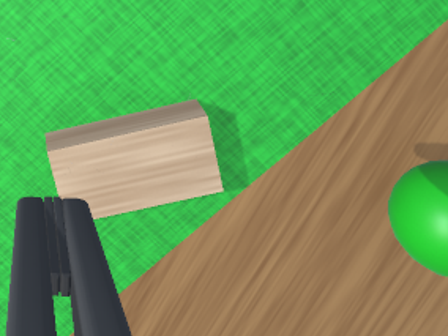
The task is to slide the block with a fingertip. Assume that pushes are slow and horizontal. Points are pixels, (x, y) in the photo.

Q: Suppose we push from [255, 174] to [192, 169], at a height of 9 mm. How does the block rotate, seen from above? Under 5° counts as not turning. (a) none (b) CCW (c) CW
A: a
